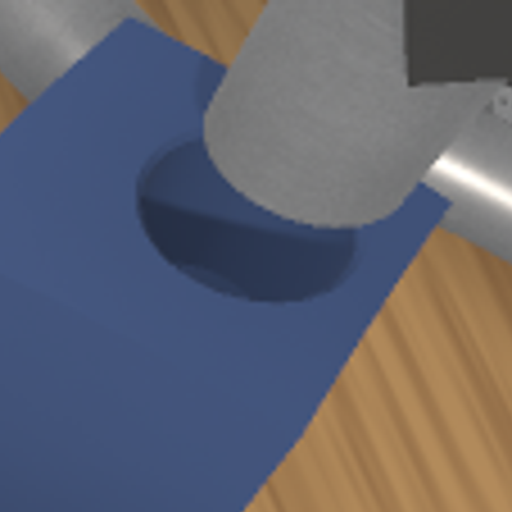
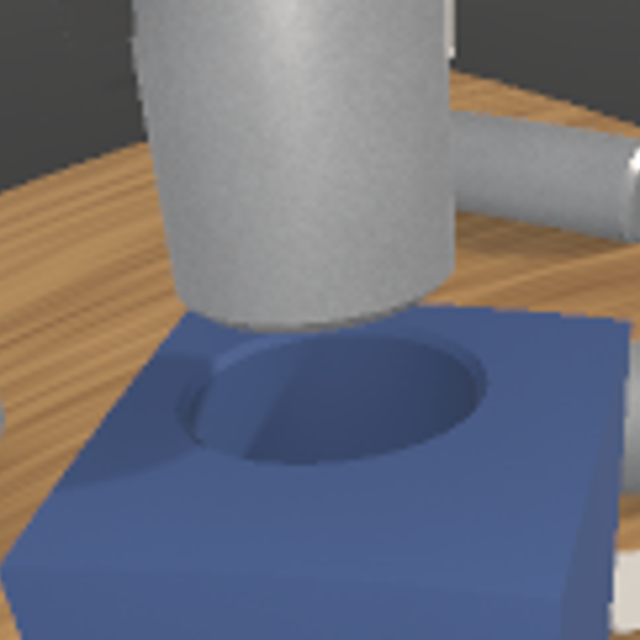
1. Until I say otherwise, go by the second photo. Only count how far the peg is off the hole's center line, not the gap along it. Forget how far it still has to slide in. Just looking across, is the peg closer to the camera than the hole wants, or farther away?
farther away
